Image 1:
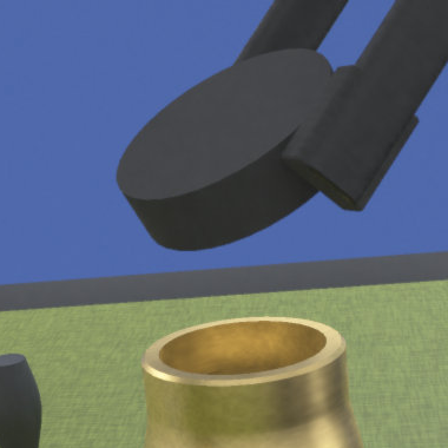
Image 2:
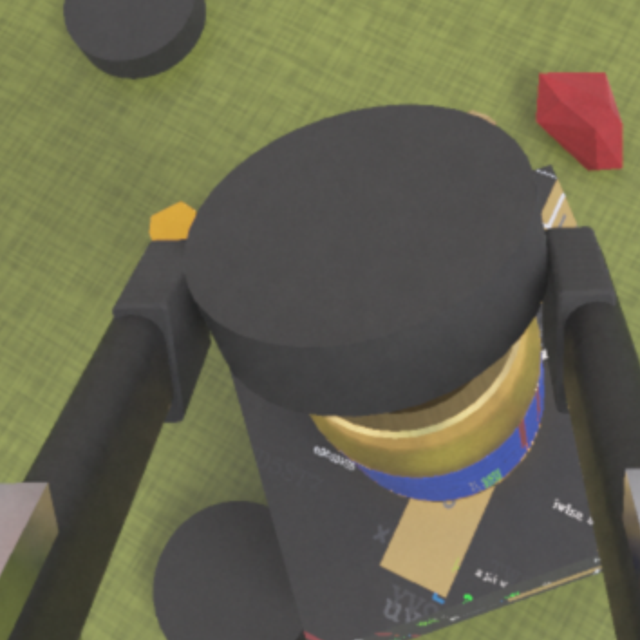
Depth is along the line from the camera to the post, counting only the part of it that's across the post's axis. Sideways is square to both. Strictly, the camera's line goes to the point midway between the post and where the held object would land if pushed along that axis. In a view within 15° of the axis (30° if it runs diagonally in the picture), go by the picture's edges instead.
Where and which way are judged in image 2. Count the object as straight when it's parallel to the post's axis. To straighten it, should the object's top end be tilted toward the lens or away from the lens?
Toward the lens, 28.1 degrees.
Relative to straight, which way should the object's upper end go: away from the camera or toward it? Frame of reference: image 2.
Its upper end should go toward the camera.
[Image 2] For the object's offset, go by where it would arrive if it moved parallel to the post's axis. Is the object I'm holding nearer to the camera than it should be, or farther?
It's nearer than it should be.
